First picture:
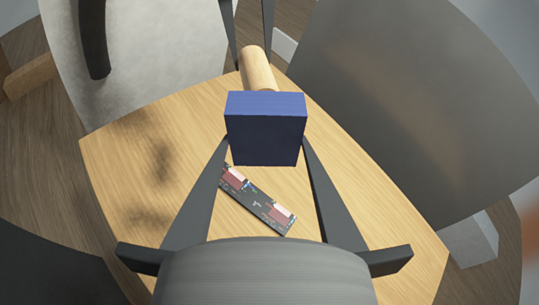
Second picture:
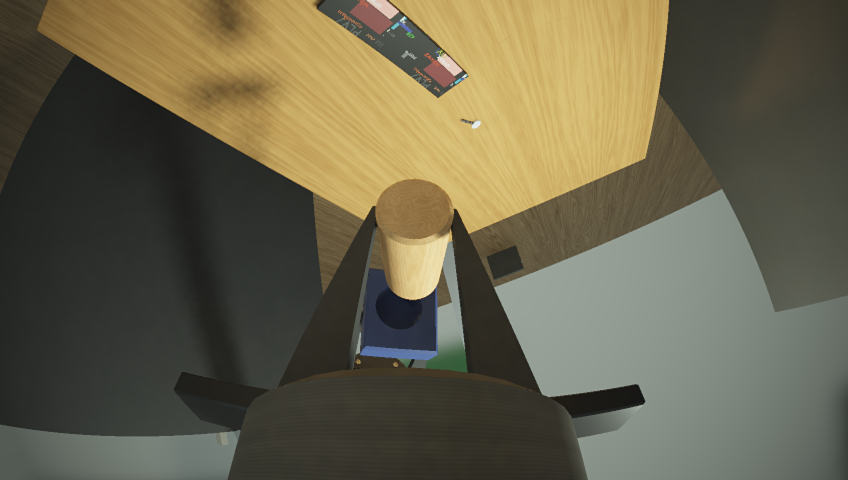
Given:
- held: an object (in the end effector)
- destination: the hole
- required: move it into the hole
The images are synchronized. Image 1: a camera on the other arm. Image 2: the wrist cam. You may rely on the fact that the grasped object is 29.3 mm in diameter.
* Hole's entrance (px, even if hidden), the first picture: (262, 120)
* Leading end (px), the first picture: (263, 99)
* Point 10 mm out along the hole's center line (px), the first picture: (262, 111)
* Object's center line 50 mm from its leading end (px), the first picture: (253, 65)
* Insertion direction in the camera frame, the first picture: [0.01, 0.81, -0.59]
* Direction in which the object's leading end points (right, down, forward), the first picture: [0.24, 0.82, -0.52]
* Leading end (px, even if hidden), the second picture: (412, 274)
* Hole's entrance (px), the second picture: (399, 306)
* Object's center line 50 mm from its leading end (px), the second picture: (413, 231)
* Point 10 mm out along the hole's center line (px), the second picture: (402, 301)
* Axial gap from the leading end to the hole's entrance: 31.8 mm
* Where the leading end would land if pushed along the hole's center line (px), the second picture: (400, 294)
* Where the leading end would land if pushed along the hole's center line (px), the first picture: (262, 128)

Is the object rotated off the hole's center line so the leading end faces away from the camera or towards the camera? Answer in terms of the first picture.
Away

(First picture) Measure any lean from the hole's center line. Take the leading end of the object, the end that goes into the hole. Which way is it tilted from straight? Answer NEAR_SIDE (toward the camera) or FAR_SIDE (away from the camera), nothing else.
FAR_SIDE

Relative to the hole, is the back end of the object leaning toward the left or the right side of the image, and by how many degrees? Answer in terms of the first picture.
Toward the left side, 13.1 degrees

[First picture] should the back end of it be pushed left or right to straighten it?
right

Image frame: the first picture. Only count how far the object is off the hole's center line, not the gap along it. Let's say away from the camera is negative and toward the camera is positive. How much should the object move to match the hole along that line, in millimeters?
+8.1 mm

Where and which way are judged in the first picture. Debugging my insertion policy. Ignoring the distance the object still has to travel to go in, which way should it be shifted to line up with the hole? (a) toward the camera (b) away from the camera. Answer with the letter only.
a
